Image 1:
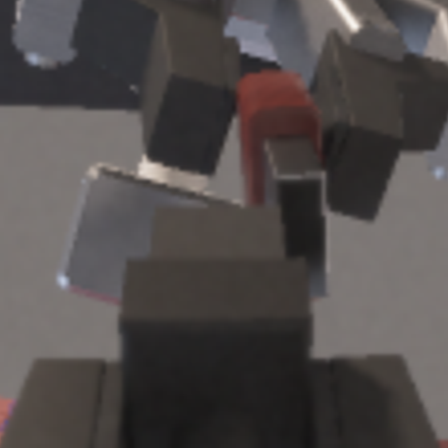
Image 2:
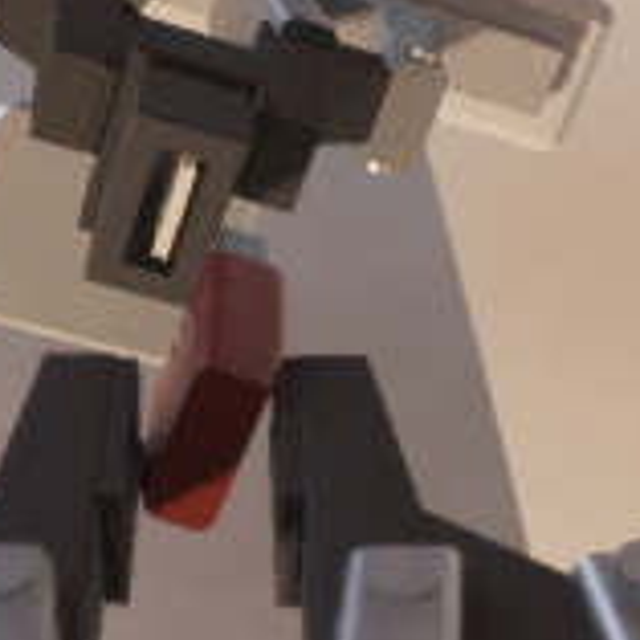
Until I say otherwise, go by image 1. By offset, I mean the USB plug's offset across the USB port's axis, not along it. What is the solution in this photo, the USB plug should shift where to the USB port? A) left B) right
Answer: A

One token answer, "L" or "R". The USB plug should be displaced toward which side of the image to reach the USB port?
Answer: L

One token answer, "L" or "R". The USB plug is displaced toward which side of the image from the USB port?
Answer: R

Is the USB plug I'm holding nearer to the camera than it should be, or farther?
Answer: It's nearer than it should be.

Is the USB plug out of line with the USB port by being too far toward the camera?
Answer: Yes

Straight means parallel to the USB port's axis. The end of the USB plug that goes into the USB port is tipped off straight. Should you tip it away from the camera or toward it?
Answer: away

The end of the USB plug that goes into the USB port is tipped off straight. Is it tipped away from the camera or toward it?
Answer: toward

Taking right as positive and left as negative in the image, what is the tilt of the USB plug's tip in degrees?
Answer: 4°

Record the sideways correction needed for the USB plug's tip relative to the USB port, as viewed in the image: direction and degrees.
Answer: Left, 4°
